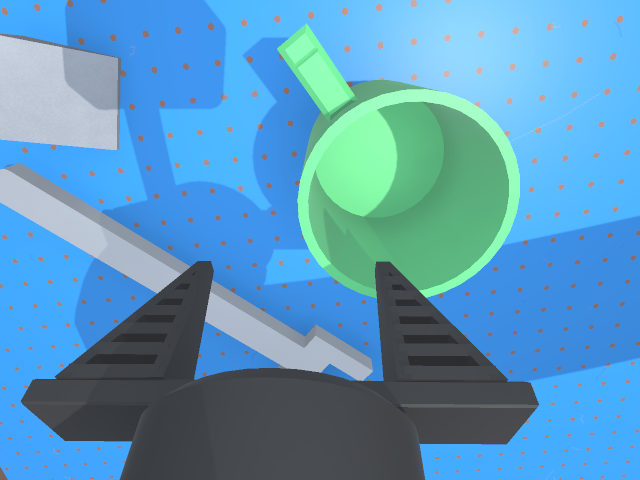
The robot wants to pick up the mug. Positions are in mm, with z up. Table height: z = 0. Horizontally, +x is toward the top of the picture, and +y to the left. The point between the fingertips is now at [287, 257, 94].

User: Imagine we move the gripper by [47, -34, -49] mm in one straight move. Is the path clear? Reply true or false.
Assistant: false

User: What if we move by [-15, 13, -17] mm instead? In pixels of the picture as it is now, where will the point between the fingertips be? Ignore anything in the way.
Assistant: [262, 279]

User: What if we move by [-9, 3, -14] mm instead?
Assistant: [289, 272]

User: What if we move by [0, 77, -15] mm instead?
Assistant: [83, 246]

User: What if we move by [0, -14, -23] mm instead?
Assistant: [334, 238]

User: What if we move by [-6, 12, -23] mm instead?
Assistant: [267, 253]

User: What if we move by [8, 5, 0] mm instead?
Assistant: [277, 243]

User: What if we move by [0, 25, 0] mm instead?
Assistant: [218, 266]

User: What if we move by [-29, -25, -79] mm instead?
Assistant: [351, 246]
